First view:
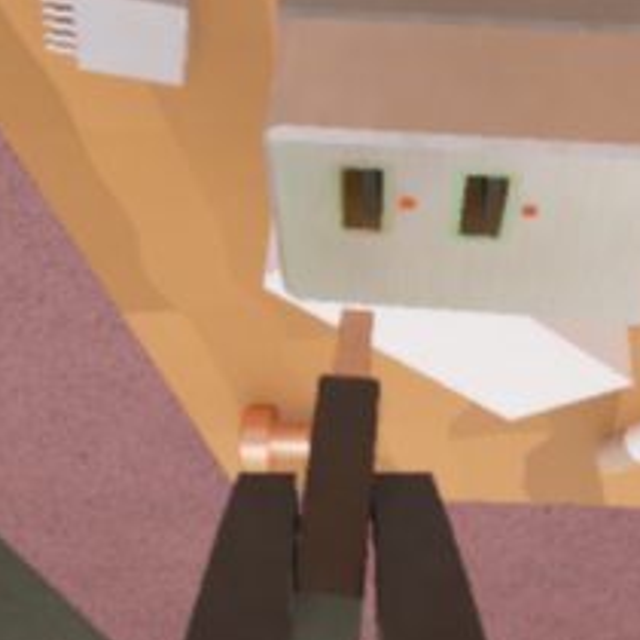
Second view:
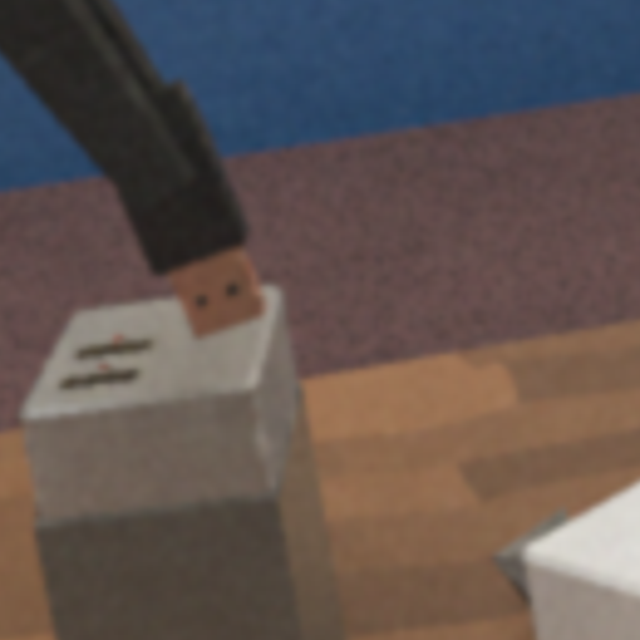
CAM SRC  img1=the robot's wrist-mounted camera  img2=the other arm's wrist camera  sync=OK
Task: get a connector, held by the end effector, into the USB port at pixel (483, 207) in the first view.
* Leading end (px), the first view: (356, 338)
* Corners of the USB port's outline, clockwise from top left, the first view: (465, 173), (511, 176), (499, 238), (457, 235)
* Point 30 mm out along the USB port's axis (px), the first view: (482, 456)
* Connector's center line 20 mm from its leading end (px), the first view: (342, 470)
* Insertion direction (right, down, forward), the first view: [0.09, -0.80, 0.59]
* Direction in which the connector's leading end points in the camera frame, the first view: [0.10, -0.65, 0.76]
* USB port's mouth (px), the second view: (113, 349)
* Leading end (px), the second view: (232, 323)
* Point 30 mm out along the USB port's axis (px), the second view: (80, 175)
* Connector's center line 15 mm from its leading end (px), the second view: (195, 237)
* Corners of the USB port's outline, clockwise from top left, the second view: (79, 349), (153, 339), (148, 349), (73, 359)
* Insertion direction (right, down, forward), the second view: [0.17, 0.97, 0.17]
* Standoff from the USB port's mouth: 6 mm
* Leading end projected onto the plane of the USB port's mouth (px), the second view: (239, 361)
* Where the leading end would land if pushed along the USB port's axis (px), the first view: (360, 296)
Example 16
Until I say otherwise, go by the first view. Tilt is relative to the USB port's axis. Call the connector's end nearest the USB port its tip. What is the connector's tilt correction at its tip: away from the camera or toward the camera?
The tip needs 13° toward the camera.
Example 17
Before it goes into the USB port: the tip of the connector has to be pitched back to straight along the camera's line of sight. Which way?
Toward the lens
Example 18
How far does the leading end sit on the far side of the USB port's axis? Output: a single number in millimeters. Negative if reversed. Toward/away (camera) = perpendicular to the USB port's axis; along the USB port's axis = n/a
22
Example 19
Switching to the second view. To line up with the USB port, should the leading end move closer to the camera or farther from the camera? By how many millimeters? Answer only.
18 mm farther
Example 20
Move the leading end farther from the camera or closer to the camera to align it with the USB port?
Farther
